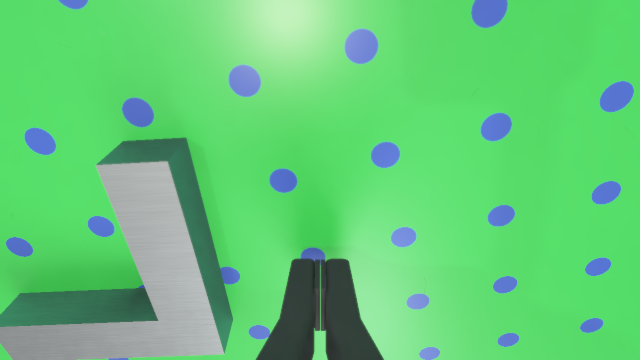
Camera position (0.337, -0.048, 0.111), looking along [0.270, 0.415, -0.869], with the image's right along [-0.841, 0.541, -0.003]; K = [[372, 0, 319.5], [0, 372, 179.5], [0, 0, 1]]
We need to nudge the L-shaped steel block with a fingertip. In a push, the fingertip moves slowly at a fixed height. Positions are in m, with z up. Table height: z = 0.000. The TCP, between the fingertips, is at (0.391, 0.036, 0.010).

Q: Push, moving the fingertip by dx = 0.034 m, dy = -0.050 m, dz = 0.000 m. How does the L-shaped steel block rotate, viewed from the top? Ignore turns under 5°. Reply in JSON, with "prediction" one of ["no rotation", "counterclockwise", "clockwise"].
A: {"prediction": "counterclockwise"}

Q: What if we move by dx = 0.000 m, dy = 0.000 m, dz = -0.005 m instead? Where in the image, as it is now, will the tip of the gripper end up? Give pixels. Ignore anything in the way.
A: (320, 269)
